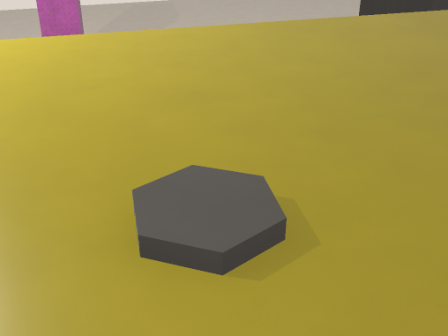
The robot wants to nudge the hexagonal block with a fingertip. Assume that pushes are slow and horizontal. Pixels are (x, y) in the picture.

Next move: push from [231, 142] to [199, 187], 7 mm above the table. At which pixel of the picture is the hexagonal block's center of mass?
[205, 213]

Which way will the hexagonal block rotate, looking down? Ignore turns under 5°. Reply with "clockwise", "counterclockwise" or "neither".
counterclockwise
